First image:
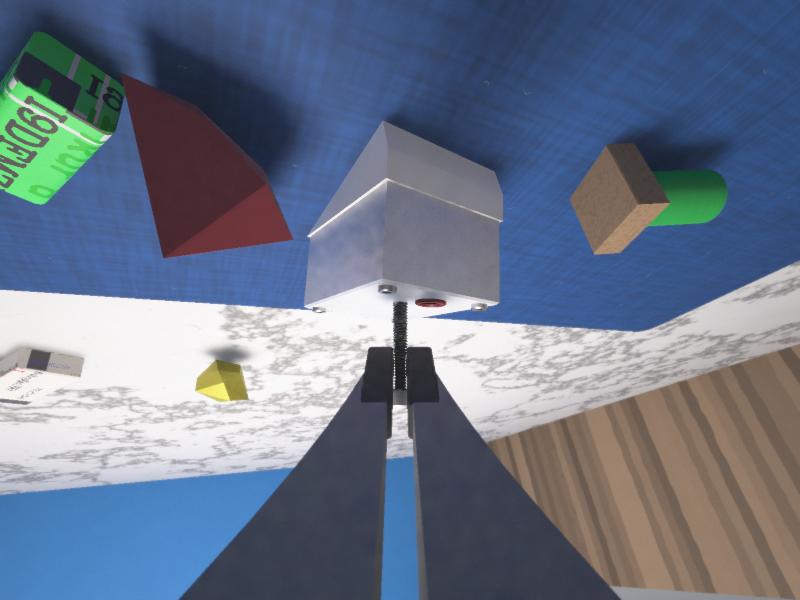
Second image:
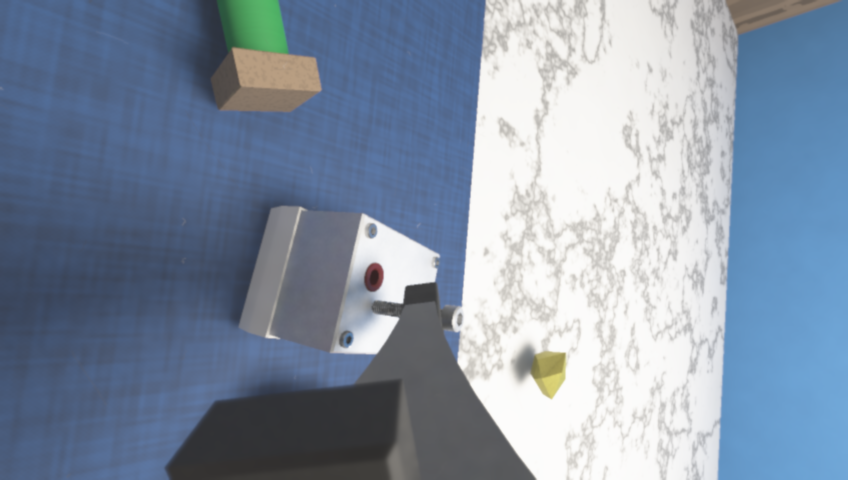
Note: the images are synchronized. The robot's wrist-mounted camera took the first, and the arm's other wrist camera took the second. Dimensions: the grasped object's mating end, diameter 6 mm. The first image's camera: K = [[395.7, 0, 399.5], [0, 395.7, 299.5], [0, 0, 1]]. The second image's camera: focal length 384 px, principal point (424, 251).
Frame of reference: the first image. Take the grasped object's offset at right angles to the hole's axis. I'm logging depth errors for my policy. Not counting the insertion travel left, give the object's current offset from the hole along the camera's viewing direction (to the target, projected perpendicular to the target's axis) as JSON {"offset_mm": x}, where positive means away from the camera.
{"offset_mm": -3.8}
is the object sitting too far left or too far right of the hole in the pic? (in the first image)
too far left
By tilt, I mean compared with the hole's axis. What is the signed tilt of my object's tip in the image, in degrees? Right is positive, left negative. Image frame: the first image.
-3°
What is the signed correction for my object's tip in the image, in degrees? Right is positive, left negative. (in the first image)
3°
